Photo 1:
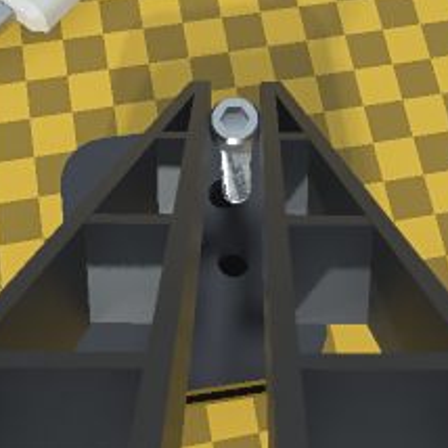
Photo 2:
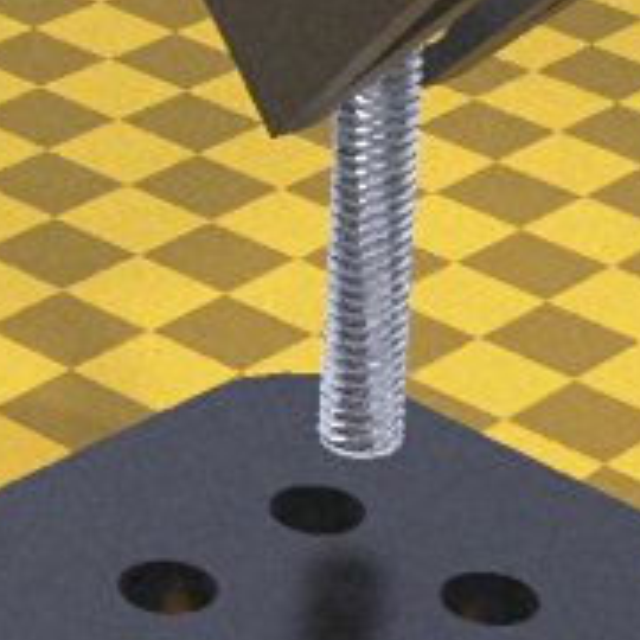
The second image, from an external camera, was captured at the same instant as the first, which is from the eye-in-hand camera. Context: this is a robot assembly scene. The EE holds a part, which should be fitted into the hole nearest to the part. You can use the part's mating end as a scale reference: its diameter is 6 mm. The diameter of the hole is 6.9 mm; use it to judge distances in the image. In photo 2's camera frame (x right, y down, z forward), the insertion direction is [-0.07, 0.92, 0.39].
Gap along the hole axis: 5.3 mm
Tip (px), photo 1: (236, 190)
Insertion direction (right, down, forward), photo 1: [-0.06, 0.40, 0.92]
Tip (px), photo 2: (360, 440)
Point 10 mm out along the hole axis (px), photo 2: (328, 384)
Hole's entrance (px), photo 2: (317, 509)

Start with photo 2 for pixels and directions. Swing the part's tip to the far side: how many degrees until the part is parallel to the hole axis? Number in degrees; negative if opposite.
-2

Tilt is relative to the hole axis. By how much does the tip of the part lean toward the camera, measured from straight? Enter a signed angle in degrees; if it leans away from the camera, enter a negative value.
-2°
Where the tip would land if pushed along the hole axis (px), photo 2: (354, 505)

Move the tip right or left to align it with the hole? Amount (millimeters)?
2.6 mm left

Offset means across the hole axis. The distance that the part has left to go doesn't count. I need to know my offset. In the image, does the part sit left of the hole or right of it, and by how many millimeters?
Right of it, 2.6 mm
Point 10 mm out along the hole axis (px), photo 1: (224, 178)
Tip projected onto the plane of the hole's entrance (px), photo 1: (235, 198)
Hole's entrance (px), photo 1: (223, 193)

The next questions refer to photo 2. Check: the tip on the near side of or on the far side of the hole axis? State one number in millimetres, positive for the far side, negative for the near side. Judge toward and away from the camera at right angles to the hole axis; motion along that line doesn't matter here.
1.1

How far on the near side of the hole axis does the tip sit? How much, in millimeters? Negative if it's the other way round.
-1.1
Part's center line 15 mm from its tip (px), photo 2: (369, 250)

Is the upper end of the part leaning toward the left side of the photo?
Yes
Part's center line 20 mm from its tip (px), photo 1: (235, 155)

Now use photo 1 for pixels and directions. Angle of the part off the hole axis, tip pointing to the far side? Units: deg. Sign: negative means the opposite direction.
0

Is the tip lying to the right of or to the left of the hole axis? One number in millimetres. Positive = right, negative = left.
2.7

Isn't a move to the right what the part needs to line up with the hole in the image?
No
